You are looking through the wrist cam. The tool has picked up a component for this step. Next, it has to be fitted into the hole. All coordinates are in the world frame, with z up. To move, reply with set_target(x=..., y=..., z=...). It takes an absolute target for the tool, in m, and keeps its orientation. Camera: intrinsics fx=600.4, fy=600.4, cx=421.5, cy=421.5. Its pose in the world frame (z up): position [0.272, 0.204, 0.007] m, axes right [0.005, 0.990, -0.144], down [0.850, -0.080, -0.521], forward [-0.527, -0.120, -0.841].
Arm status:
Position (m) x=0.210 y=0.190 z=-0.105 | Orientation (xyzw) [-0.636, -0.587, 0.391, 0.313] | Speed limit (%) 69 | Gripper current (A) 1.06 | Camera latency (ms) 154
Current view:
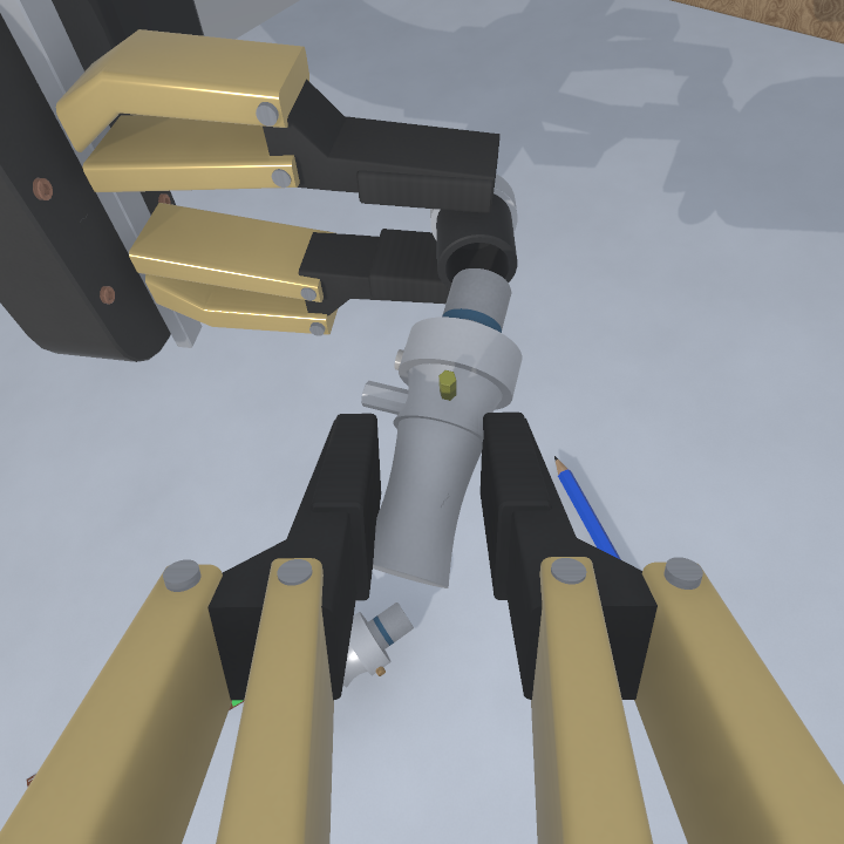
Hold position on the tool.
set_target(x=0.210, y=0.190, z=-0.105)
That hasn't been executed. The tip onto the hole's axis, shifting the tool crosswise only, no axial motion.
set_target(x=0.210, y=0.189, z=-0.109)
